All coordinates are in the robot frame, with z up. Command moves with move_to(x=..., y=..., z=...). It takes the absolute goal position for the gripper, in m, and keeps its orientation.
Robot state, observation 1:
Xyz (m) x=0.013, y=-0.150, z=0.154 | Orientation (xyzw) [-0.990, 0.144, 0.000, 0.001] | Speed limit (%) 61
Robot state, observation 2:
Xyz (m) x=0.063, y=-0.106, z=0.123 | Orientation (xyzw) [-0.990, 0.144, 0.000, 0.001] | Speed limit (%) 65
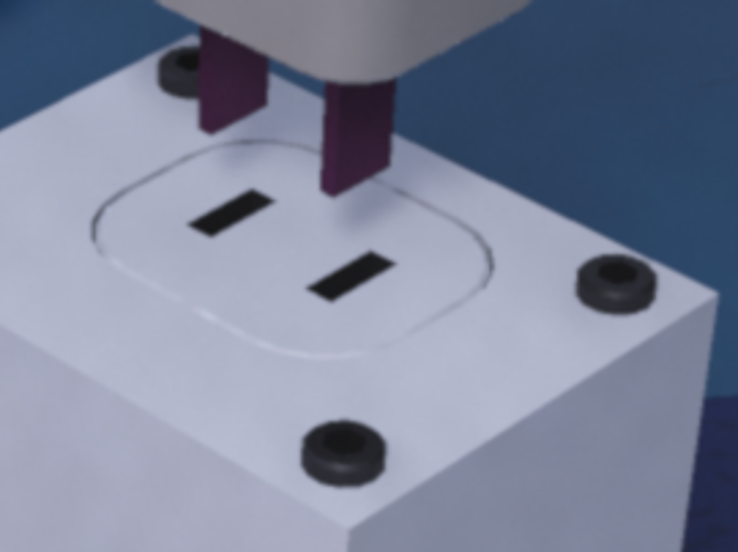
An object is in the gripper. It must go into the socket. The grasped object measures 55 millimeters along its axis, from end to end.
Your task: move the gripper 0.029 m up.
move_to(x=0.063, y=-0.106, z=0.152)
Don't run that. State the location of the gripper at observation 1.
x=0.013, y=-0.150, z=0.154
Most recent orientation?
[-0.990, 0.144, 0.000, 0.001]
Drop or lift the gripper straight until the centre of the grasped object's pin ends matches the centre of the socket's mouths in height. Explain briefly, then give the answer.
Now at x=0.063, y=-0.106, z=0.123
Move by x=0.000, y=0.000, z=-0.008
x: 0.063 + 0.000 = 0.063
y: -0.106 + 0.000 = -0.106
z: 0.123 - 0.008 = 0.115
Final answer: move_to(x=0.063, y=-0.106, z=0.115)
